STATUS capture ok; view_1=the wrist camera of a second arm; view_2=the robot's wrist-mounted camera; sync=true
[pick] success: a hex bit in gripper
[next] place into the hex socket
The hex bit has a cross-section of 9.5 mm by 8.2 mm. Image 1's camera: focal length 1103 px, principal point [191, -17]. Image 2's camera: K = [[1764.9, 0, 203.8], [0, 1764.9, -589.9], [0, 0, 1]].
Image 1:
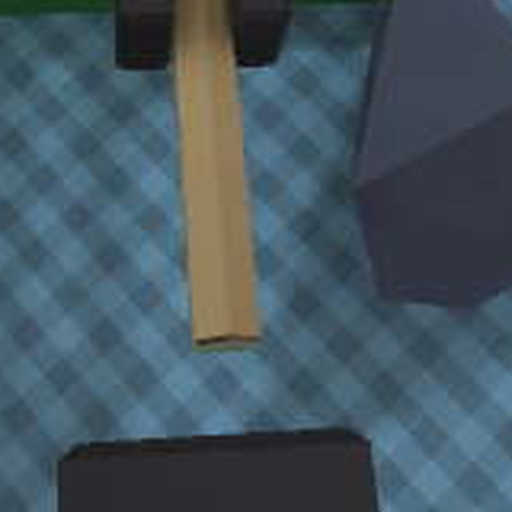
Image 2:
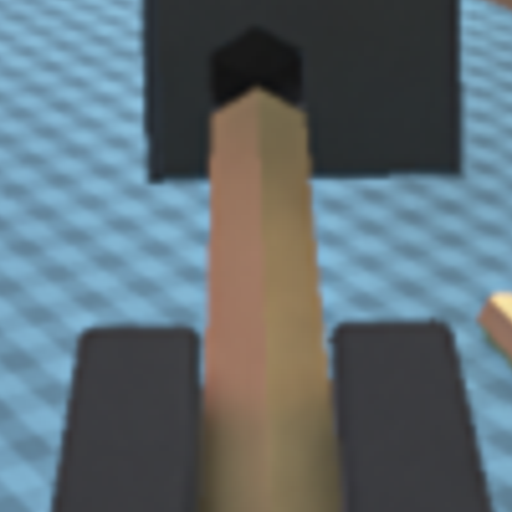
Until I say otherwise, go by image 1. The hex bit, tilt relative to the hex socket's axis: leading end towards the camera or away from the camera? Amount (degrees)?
0.0°
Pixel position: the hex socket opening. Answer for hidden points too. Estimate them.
[235, 458]
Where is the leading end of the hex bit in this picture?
[226, 347]
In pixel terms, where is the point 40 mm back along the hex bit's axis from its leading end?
[203, 57]
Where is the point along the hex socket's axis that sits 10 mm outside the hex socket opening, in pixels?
[228, 370]
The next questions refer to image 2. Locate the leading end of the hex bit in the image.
[259, 138]
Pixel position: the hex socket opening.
[257, 80]
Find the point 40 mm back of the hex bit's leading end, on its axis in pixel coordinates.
[267, 403]
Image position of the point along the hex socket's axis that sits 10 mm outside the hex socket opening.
[258, 125]
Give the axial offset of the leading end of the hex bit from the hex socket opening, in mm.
12.8 mm
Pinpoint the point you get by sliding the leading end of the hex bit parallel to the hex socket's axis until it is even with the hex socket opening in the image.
[257, 80]
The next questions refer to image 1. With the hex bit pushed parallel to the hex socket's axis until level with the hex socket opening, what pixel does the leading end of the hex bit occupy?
[235, 458]
